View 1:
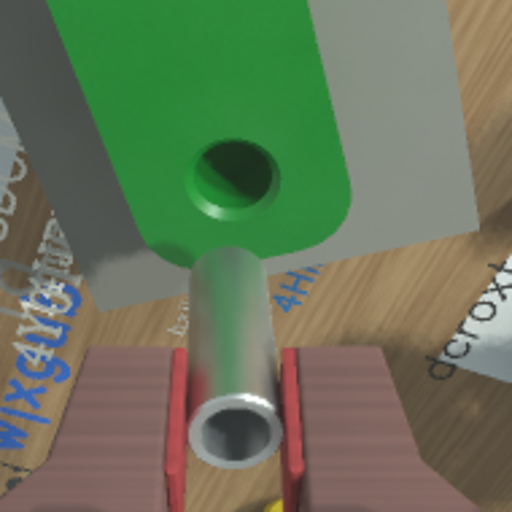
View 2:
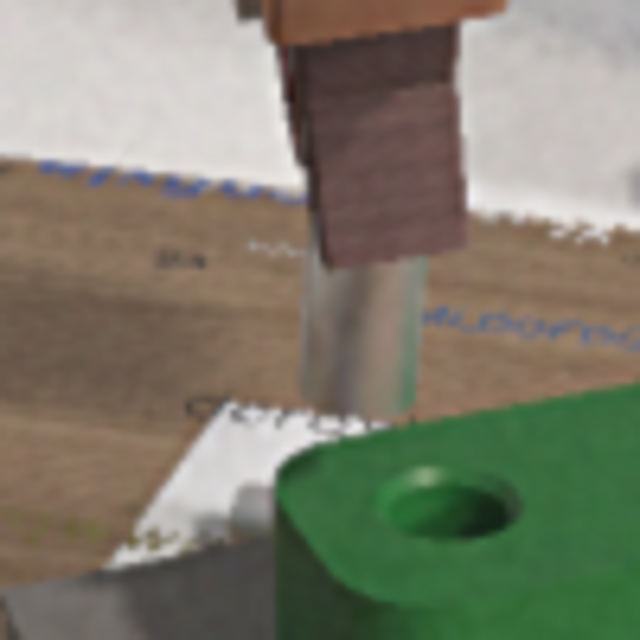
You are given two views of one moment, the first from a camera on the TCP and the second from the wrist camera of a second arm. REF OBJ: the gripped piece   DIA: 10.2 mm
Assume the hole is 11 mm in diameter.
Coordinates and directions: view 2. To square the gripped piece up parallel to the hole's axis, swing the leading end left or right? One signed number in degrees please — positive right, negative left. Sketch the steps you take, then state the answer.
Leading end at x=357, y=391
10 mm back along its center line: x=364, y=286
If it were straight, that would be at x=357, y=284
The difference has a component of 7.4 px right
At about 11.97 px/mm, that's 7.4 / 11.97 = 0.6 mm
Its tail end leans asin(0.6 / 10) = 3° that way, so its leading end points left
Answer: 3
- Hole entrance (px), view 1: x=232, y=180
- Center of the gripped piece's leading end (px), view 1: x=228, y=279
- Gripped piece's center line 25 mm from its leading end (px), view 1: x=234, y=416
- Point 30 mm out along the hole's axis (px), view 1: x=232, y=326
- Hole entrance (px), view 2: x=449, y=502
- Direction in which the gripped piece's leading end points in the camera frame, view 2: [-0.10, 0.83, 0.55]
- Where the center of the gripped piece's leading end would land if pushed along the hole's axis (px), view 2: x=356, y=504
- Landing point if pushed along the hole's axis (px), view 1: x=228, y=230
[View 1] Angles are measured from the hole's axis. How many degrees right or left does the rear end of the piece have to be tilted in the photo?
2° left.
